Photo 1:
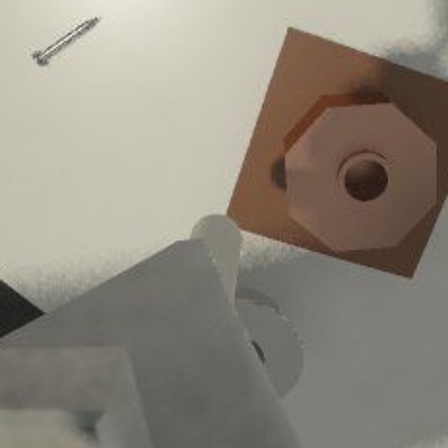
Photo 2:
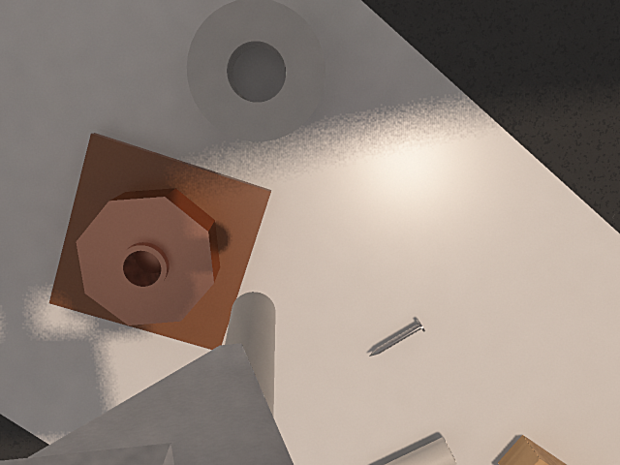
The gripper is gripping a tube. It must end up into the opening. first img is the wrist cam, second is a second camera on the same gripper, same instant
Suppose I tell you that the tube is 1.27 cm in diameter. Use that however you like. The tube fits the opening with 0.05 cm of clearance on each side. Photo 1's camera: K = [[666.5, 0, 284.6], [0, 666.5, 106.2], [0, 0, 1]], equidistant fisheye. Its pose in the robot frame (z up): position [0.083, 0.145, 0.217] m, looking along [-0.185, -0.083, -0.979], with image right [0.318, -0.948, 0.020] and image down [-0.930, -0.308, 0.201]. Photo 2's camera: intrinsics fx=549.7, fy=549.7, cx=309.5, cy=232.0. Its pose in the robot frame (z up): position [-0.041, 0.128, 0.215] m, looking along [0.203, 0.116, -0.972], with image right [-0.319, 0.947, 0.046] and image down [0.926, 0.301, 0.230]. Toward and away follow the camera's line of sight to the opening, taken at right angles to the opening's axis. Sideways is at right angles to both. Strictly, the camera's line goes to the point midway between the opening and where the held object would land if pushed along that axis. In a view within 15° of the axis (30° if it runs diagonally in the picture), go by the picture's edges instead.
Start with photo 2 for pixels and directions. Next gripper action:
Tilt the tube's back end 2° to the left and 3° toward the viewer, pivoting on its leading end. Move the tube 38 mm to the left and 20 mm away from the viewer. Then guide it straight in.
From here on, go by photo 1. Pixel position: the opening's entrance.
x=366, y=180
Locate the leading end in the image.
x=216, y=238
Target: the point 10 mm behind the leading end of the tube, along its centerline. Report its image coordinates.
x=212, y=252
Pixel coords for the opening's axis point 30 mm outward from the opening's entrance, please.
x=381, y=214
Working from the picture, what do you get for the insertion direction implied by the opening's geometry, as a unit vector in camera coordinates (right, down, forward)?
[-0.02, -0.20, 0.98]
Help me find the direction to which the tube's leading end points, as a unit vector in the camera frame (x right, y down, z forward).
[-0.01, -0.13, 0.99]
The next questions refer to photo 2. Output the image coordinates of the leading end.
x=253, y=312
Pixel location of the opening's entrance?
x=142, y=268
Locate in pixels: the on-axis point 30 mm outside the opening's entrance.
x=117, y=297
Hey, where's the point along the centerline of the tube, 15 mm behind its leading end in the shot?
x=250, y=336
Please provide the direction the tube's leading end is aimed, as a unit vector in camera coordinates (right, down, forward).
[-0.05, -0.30, 0.95]
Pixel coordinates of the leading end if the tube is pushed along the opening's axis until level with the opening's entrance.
x=260, y=266
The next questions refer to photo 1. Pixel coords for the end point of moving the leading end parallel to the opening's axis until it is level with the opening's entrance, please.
x=227, y=182
